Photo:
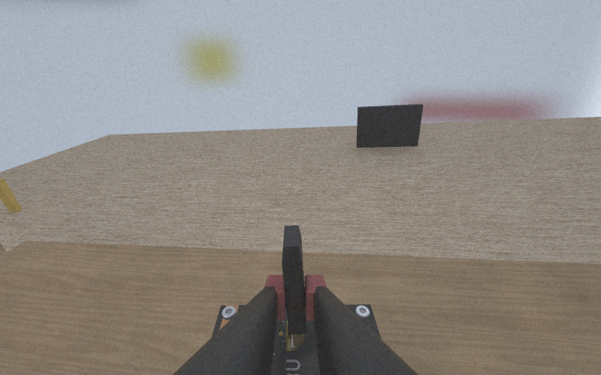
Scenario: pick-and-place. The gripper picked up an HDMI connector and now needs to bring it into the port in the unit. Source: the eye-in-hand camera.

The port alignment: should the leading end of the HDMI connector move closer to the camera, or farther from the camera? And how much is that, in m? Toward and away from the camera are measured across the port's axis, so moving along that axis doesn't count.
0.001 m farther
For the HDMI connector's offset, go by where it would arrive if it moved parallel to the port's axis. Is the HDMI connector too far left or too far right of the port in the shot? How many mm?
Right, 3 mm
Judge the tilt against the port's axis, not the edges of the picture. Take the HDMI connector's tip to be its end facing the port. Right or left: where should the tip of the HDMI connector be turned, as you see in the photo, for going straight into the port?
left
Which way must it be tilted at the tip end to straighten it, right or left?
left
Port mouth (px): (293, 333)
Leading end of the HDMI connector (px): (298, 331)
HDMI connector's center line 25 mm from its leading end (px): (295, 288)
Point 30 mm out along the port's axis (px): (292, 285)
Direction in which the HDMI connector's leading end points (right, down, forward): [0.06, 0.92, 0.40]
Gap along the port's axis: 0.003 m
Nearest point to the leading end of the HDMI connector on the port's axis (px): (293, 328)
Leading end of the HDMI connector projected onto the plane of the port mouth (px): (298, 336)
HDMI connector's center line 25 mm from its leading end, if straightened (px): (299, 290)
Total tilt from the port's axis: 4 deg
